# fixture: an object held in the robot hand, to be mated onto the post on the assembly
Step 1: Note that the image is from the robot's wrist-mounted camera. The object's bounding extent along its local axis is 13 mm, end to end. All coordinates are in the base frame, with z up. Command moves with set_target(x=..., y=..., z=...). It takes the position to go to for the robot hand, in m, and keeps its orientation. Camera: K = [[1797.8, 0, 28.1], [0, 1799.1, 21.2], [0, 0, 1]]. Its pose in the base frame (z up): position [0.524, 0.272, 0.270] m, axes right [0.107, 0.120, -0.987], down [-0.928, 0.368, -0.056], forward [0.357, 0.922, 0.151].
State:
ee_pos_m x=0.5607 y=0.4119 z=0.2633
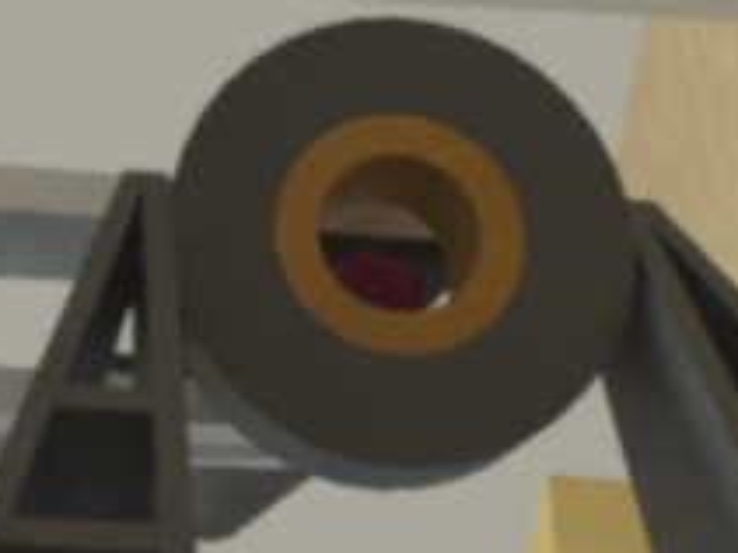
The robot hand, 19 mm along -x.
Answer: set_target(x=0.5417, y=0.4119, z=0.2633)
